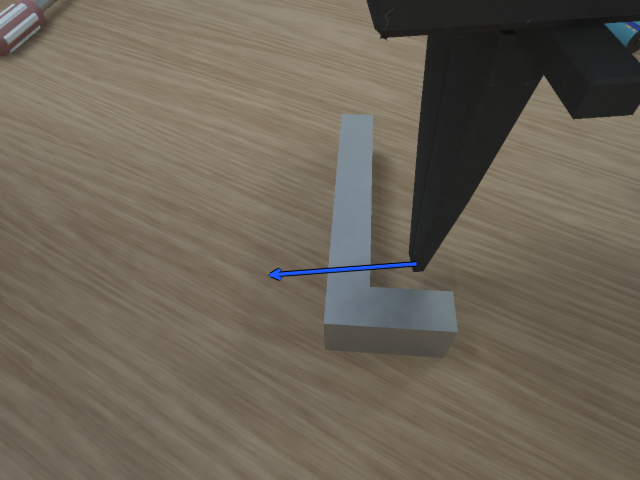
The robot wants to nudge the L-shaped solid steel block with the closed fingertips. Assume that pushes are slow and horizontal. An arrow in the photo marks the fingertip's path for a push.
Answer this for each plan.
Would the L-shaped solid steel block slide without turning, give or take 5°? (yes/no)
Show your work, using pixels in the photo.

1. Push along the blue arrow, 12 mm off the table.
Center of mass: (361, 236)
Path: (415, 263) to (271, 274)
Looking along the push, its line passes 16 mm left of the center of mass.
Pushing on the left turns it clockwise.
Answer: no
